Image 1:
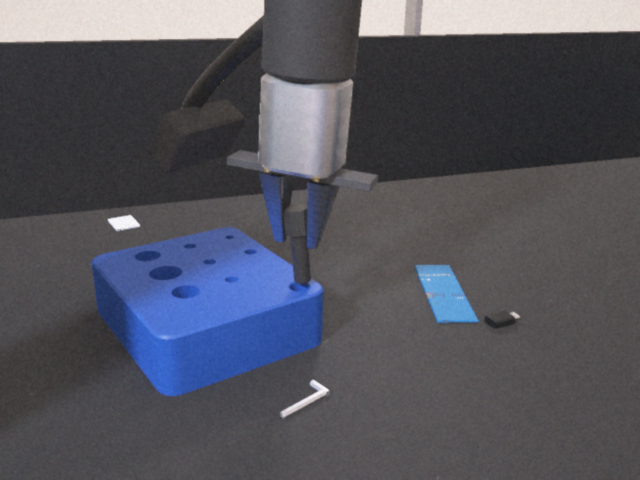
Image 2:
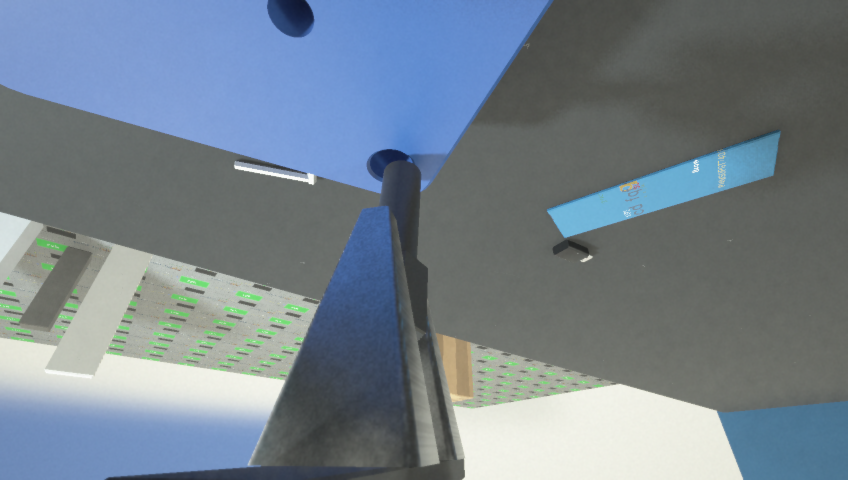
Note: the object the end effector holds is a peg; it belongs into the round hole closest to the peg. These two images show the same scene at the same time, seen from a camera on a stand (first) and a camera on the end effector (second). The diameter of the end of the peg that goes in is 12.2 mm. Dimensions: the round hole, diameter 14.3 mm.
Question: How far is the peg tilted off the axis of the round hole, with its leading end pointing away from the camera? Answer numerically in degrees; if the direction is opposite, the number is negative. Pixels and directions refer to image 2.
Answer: +5

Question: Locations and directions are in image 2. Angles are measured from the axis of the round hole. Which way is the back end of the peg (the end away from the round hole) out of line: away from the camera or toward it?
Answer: Toward it

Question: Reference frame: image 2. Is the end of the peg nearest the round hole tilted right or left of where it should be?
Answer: right

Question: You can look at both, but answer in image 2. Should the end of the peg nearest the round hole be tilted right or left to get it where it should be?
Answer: left
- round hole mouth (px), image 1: (299, 286)
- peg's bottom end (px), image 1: (302, 281)
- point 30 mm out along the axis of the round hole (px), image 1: (299, 248)
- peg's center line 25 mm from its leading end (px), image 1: (299, 249)
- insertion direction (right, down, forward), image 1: [-0.02, 0.92, 0.39]
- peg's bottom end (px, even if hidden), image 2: (402, 173)
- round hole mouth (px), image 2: (391, 167)
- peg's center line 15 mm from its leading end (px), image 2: (399, 206)
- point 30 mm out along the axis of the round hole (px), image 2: (384, 244)
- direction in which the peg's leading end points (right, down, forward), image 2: [0.03, -0.78, 0.62]
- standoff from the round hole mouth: 2.6 mm
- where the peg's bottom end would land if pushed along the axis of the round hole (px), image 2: (403, 167)
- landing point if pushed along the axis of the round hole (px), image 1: (302, 284)

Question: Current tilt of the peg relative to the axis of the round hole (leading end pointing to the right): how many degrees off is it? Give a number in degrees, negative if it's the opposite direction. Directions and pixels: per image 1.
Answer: +5

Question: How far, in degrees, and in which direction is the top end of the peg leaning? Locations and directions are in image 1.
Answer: 5° to the left
